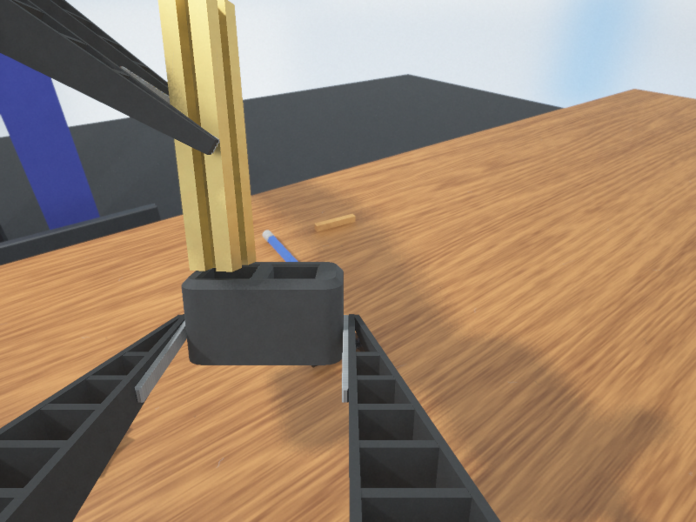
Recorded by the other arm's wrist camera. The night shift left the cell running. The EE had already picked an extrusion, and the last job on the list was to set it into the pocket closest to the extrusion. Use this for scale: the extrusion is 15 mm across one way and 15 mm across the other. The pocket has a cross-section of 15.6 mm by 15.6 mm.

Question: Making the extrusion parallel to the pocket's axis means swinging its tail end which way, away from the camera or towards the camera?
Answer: Towards
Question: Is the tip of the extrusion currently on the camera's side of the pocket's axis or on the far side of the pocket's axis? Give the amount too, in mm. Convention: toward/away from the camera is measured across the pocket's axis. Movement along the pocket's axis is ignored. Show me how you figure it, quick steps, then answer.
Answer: Tip at (224, 265), pocket at (229, 270)
Gap along the axis ≈ 3.3 mm
Pushed straight in, it lands at (224, 275)
Its miss has a component of 4.2 px towards the camera
Scale that way ≈ 0.85 px/mm
Offset = 4.2 / 0.85 = 4.9 mm
Final answer: 4.9 mm to the camera's side
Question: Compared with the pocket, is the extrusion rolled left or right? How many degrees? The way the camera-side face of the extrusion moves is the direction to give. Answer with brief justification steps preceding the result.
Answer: Across its tip, its midline runs from (204, 265) to (245, 266)
Matched to the pocket, that would run from (200, 266) to (247, 264)
So it's rolled about 16° left
Final answer: 16 degrees left
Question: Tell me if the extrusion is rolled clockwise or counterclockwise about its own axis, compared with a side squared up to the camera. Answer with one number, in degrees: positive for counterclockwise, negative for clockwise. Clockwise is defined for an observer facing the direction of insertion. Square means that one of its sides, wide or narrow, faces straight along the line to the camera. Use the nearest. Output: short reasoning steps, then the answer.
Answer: Across its tip, its midline runs from (204, 265) to (245, 266)
Square to the camera, that would run from (199, 268) to (248, 263)
So it's rolled about 33° clockwise
Final answer: -33
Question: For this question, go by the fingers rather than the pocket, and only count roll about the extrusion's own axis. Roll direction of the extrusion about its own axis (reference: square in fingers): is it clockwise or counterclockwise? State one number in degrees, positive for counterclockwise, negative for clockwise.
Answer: -16
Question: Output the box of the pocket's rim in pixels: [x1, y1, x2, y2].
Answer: [198, 264, 257, 277]
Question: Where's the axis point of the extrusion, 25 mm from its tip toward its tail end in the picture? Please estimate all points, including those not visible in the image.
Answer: (216, 186)
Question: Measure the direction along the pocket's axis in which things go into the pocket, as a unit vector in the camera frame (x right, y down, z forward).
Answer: [0.00, 0.96, 0.26]
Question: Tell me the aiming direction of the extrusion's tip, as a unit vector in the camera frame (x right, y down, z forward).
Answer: [0.04, 0.98, 0.21]
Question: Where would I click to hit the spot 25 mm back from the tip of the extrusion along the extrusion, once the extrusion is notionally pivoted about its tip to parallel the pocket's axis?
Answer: (218, 187)
